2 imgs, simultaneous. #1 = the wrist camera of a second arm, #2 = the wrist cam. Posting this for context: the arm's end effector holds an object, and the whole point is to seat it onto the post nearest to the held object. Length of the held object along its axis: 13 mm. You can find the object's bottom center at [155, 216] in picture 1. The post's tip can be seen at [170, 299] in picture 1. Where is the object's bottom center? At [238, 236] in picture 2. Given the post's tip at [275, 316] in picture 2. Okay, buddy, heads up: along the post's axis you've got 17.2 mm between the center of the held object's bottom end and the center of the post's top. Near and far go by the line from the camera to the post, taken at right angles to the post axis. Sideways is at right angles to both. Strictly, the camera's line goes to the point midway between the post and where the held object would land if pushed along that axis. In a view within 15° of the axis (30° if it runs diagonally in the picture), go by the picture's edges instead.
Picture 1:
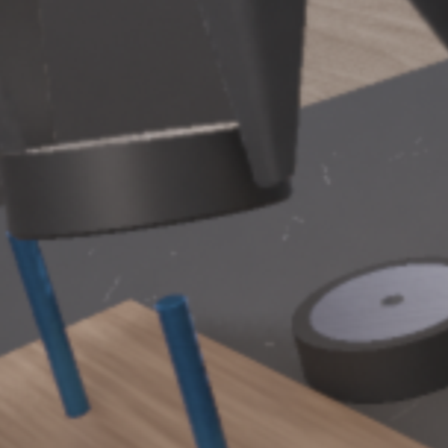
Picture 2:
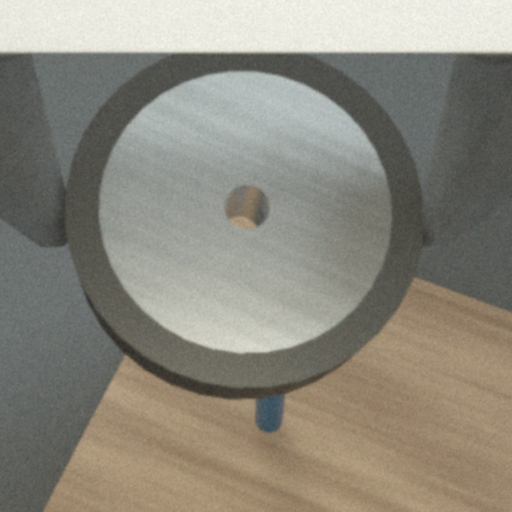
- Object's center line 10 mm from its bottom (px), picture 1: [146, 154]
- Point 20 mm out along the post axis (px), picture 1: [139, 191]
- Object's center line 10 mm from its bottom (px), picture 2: [245, 214]
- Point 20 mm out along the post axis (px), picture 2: [279, 248]
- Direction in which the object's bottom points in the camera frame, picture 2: [-0.08, 0.24, 0.97]
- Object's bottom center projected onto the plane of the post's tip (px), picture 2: [239, 295]
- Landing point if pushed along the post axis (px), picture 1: [182, 311]
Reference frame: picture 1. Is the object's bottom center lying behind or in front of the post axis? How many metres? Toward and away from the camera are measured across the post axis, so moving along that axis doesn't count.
In front, 0.0062 m
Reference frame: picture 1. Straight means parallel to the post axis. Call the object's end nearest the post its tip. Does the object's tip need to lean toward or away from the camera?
It needs to lean away from the camera.
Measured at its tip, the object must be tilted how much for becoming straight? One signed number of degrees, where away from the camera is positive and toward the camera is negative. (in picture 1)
+14.0°
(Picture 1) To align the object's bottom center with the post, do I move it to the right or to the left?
Left
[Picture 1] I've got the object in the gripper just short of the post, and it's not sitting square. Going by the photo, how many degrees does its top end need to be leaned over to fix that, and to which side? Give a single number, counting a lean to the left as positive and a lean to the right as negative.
7.0°
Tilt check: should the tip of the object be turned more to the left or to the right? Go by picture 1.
right
